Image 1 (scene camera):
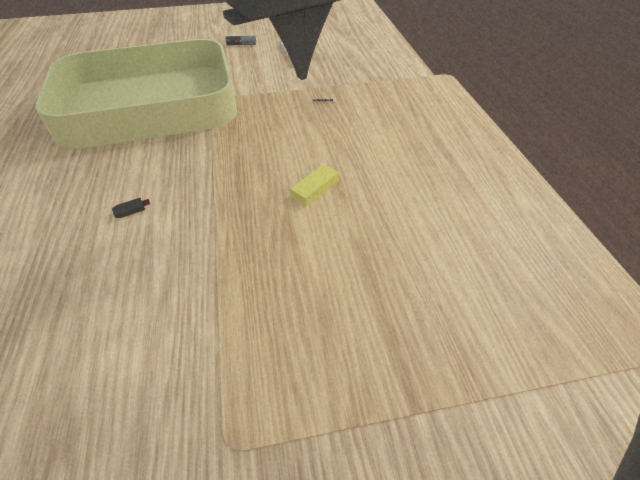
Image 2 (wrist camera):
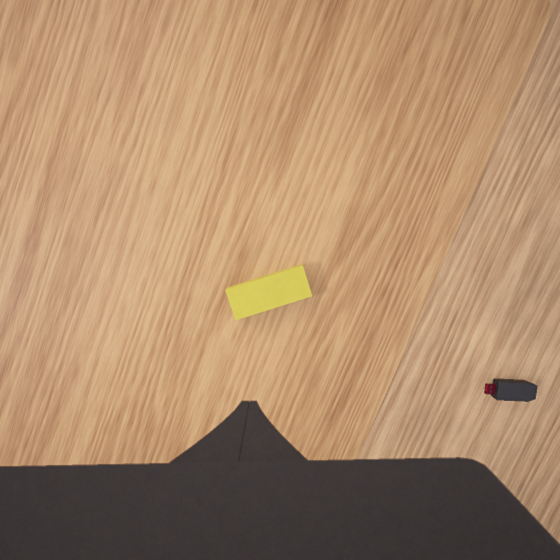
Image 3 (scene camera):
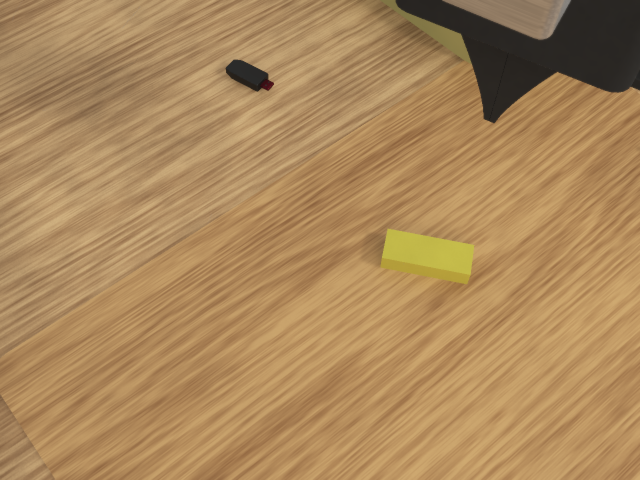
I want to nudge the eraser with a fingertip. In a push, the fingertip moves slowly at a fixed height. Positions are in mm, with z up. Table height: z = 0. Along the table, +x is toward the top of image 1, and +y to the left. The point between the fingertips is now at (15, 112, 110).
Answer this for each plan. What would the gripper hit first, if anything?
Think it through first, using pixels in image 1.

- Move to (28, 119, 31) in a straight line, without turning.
Path of the gripper's tip: (301, 78) to (298, 141)
Height above the table: 110 mm to 31 mm
Nothing is in the way.
Answer: Nothing
